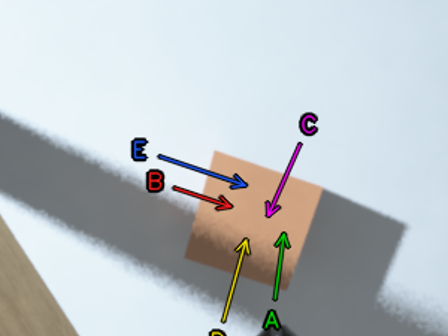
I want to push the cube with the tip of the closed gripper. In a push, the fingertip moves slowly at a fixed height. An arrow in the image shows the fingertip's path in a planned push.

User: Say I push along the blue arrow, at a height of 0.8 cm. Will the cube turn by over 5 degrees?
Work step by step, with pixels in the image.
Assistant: The push goes from (159, 156) to (245, 185).
In the image, it goes mostly right.
The center of mass is at (254, 217).
The push's line passes above the center of mass.
Pushing right, above the center of mass, turns it clockwise.
Answer: Yes.
